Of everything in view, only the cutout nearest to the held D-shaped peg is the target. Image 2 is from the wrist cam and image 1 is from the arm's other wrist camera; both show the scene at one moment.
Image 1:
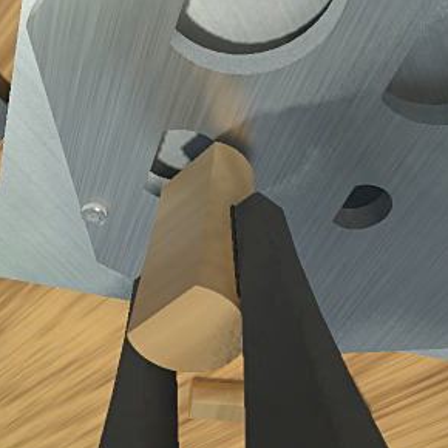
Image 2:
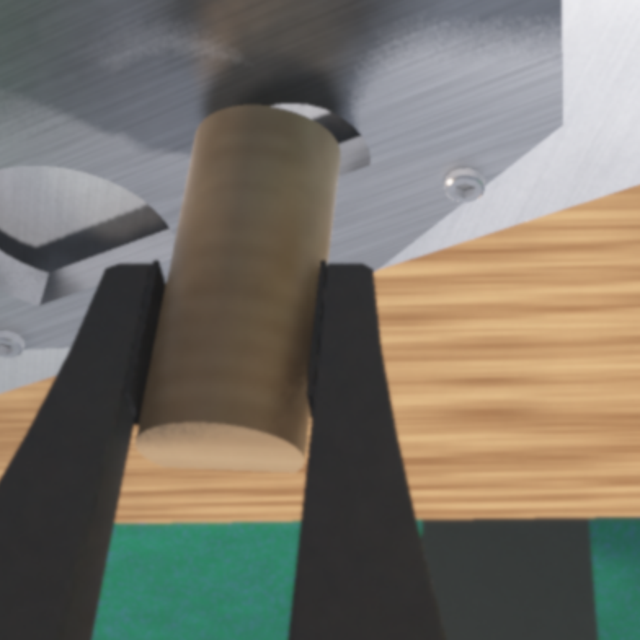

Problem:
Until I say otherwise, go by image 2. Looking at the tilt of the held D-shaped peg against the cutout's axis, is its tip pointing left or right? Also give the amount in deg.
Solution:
1° right
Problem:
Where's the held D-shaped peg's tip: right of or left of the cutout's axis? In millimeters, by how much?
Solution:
4.2 mm left
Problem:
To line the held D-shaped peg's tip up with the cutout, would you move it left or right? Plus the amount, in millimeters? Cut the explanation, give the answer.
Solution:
4.2 mm right
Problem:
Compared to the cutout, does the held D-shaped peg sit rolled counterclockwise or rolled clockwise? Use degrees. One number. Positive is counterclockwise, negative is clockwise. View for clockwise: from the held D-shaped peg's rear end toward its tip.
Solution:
-26
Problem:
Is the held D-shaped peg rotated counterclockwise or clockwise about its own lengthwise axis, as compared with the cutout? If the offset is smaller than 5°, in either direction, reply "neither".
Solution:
Clockwise
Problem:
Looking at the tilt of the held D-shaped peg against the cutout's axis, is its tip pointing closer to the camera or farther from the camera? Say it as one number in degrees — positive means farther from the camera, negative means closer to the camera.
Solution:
-11
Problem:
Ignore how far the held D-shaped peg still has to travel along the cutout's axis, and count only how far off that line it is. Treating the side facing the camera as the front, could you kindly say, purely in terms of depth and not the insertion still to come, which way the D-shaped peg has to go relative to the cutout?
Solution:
Toward the back
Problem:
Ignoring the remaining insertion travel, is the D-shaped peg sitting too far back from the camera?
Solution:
No.
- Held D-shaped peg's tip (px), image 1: (207, 181)
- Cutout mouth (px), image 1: (179, 167)
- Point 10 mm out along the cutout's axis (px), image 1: (179, 200)
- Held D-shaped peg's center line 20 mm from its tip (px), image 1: (198, 240)
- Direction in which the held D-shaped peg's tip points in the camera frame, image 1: [0.12, -0.58, 0.80]
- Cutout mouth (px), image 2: (298, 157)
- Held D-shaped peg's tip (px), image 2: (268, 148)
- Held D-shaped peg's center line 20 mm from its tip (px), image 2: (247, 280)
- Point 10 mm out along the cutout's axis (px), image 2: (292, 210)
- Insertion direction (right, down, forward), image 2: [0.00, -0.76, 0.65]
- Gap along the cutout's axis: 3.3 mm
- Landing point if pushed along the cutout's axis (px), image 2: (271, 131)
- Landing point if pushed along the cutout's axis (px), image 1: (207, 170)
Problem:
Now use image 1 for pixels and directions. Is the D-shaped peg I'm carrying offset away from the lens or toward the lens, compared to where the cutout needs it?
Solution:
It's offset away from the lens.
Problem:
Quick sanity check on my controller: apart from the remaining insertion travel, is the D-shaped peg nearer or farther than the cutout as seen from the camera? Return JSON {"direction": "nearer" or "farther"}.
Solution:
{"direction": "farther"}
